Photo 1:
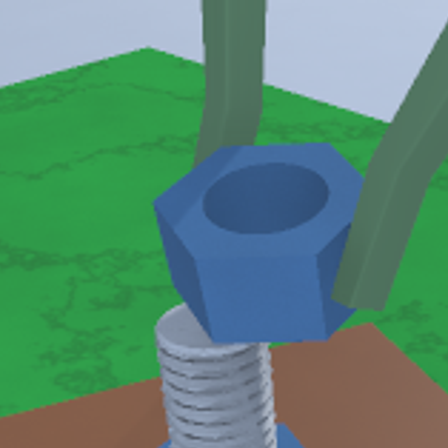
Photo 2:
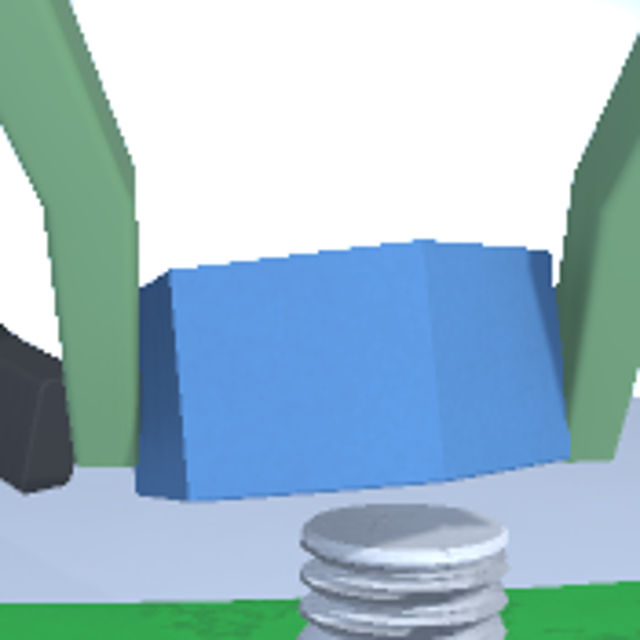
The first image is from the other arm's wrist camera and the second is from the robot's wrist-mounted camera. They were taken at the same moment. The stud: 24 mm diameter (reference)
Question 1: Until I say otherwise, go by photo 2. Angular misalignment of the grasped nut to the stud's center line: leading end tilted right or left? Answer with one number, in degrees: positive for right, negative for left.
6
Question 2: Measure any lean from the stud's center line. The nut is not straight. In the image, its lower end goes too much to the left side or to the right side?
right
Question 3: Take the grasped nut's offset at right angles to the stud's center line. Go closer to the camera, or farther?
Farther.
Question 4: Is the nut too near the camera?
Yes
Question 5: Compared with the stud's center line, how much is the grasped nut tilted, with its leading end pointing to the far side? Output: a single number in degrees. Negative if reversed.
-9
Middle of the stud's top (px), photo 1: (211, 322)
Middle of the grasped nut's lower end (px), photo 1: (279, 283)
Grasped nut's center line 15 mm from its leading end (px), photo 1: (269, 221)
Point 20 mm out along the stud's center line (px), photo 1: (201, 232)
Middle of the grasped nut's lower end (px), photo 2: (348, 479)
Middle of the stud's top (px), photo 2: (405, 525)
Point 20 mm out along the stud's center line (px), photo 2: (410, 343)
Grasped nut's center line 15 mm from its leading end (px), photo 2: (335, 328)
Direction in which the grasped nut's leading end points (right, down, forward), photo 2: [0.08, 0.99, -0.09]
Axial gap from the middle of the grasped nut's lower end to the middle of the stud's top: 7.7 mm
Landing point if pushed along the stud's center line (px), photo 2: (346, 555)
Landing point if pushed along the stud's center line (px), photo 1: (281, 316)
